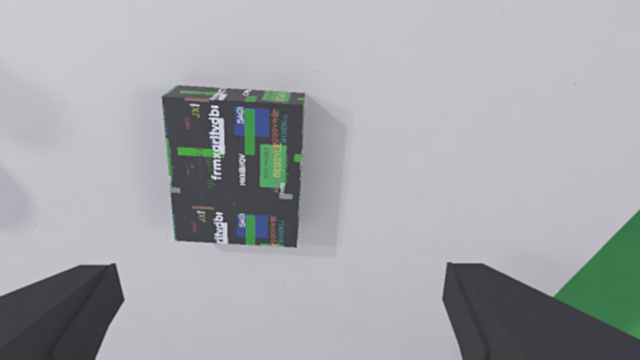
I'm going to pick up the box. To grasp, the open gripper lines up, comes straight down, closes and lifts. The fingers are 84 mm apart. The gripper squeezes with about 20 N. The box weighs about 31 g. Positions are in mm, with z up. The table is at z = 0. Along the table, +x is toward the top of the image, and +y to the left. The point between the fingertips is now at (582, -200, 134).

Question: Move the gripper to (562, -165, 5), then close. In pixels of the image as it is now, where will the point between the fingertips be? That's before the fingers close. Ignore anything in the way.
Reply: (238, 161)

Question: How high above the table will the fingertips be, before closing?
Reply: 5 mm

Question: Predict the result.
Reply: It's held firmly, and lifts cleanly.

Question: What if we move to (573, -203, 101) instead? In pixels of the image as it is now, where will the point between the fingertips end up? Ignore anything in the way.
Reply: (299, 240)
